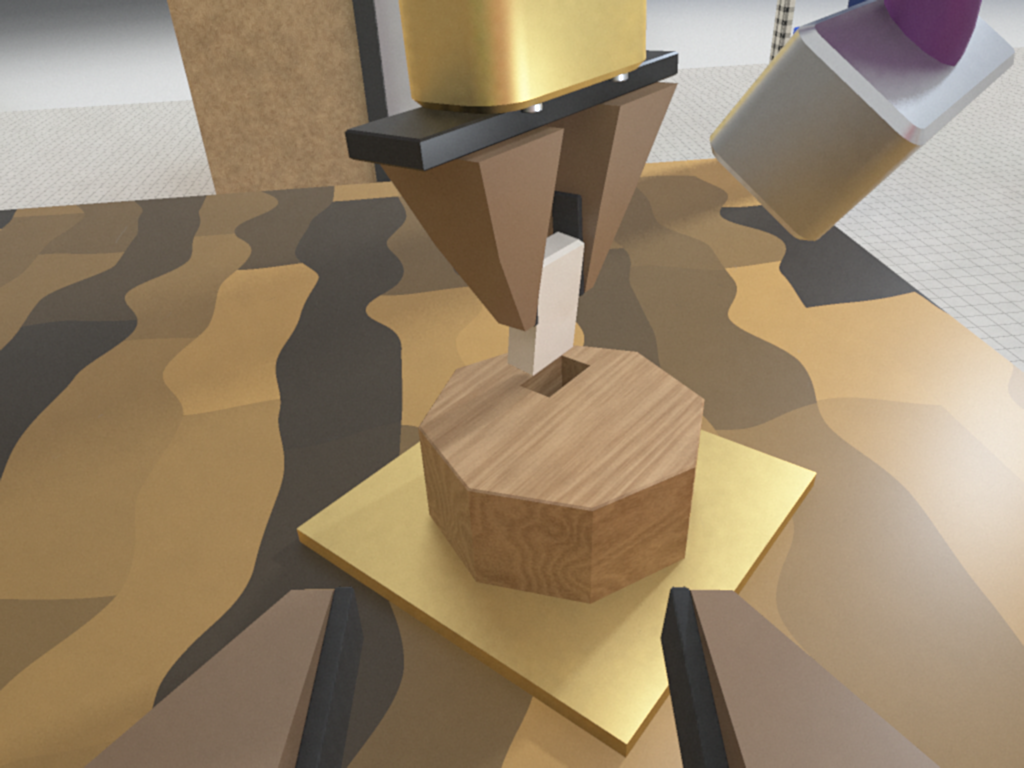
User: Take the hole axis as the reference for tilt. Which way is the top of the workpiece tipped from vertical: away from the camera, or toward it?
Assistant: toward
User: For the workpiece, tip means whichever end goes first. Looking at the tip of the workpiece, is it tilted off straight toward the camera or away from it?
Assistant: Away
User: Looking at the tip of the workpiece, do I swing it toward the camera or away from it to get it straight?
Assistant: Toward
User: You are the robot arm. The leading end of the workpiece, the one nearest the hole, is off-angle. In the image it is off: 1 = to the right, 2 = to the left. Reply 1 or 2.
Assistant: 2
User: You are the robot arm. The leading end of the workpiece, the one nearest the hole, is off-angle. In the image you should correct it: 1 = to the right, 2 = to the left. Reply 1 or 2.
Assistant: 1
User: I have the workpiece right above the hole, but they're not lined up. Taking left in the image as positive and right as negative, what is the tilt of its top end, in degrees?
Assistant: -5°
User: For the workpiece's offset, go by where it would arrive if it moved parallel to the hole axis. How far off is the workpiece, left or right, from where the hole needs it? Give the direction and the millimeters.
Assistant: 4.3 mm left
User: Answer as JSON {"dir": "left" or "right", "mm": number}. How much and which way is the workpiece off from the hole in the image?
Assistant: {"dir": "left", "mm": 4.3}
